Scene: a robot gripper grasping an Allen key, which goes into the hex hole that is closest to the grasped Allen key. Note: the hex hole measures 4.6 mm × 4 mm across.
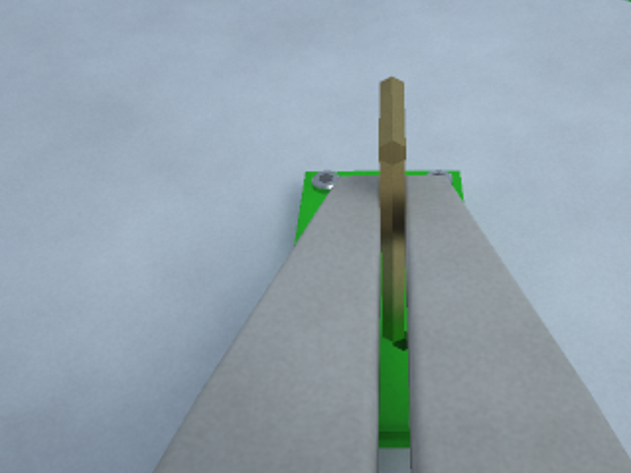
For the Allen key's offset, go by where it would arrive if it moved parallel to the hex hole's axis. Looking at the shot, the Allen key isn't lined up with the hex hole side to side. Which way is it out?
Left
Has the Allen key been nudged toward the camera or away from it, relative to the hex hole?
Toward it
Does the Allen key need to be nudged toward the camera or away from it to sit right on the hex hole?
Away from it
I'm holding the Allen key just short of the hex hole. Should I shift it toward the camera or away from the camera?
I should shift it away from the camera.
